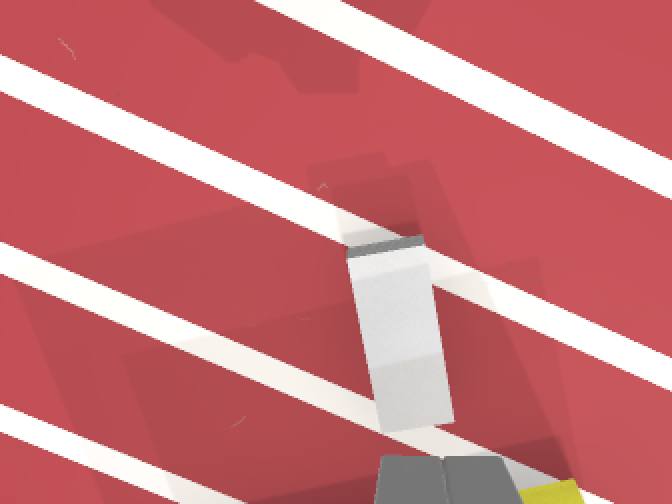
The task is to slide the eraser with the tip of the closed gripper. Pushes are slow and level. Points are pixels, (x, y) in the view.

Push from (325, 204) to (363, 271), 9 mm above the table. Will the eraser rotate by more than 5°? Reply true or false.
false
